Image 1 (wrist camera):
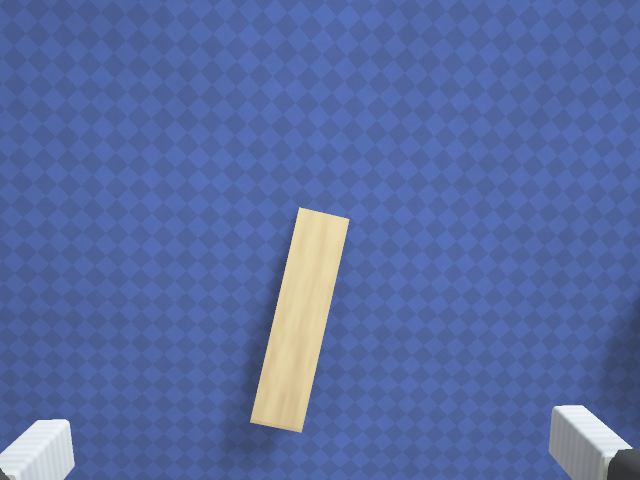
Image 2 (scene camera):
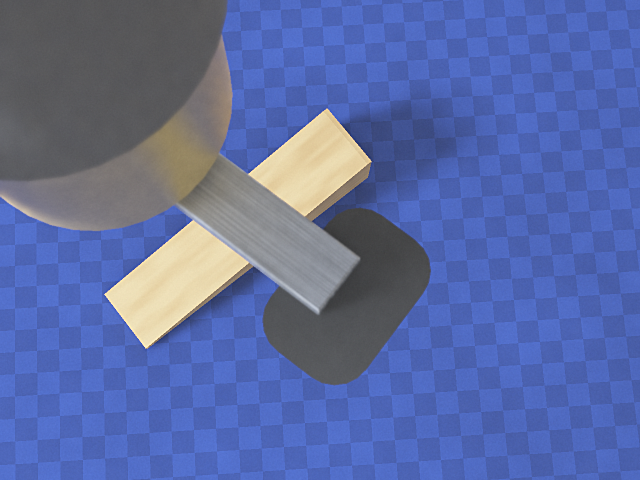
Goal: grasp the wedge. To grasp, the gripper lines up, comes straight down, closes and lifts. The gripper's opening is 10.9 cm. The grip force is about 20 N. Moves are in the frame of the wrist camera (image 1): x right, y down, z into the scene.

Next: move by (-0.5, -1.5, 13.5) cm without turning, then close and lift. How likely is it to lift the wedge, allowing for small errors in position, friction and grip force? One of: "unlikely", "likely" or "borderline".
borderline

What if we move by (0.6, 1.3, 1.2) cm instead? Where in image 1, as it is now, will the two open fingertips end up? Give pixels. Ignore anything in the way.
(122, 472) and (545, 459)

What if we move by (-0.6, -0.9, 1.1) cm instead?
(75, 387) and (502, 376)

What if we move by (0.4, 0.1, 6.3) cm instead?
(183, 363) and (468, 356)

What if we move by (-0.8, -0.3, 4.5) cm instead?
(130, 369) and (453, 361)

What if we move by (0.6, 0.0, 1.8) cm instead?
(134, 409) and (534, 398)

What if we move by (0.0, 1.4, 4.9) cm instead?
(158, 413) and (471, 405)

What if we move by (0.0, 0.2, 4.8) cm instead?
(157, 380) and (472, 372)
